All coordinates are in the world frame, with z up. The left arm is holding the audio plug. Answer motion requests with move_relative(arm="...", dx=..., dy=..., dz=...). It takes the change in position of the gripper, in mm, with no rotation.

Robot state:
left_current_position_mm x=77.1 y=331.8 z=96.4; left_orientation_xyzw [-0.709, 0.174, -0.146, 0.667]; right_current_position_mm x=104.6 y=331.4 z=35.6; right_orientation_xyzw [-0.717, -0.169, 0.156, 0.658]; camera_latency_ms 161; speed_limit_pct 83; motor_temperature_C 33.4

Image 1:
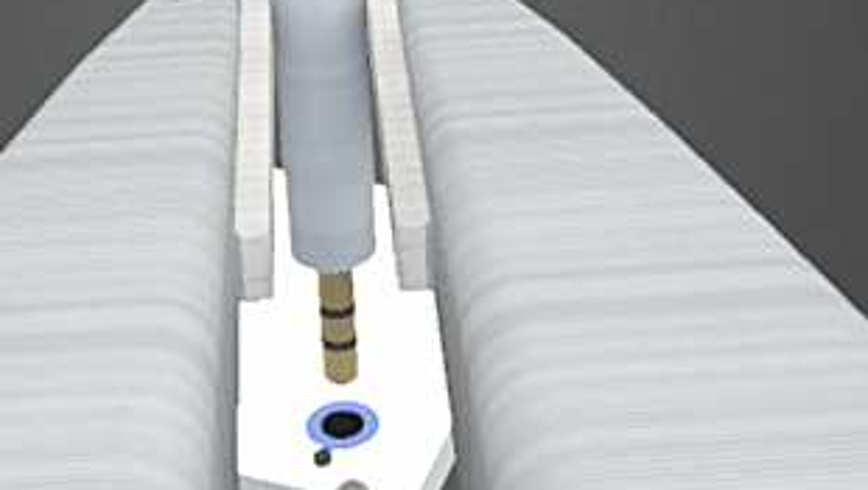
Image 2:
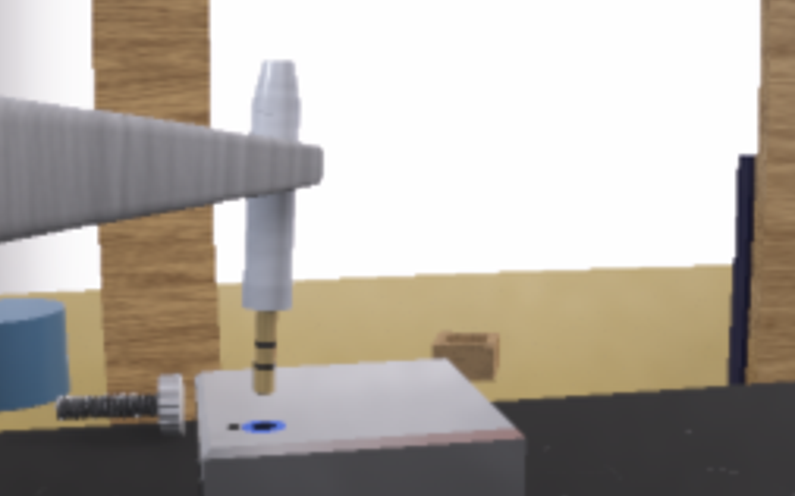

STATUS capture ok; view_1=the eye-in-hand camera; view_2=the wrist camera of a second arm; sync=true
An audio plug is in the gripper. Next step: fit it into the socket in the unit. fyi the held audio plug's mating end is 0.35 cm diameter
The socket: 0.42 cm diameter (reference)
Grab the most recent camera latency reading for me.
161 ms
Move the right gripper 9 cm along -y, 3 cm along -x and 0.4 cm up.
move_relative(arm="right", dx=-30.0, dy=-90.0, dz=4.0)
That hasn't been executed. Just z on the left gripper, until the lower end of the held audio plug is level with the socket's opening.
move_relative(arm="left", dx=0.0, dy=0.0, dz=-5.5)
